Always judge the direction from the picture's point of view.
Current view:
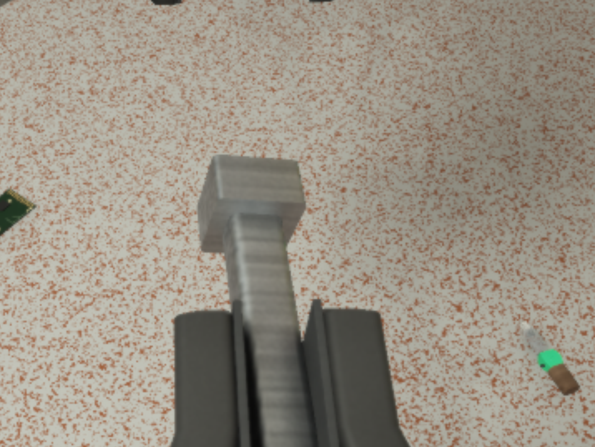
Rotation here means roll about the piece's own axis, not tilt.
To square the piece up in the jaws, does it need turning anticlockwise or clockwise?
anticlockwise
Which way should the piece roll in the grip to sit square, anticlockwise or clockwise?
anticlockwise
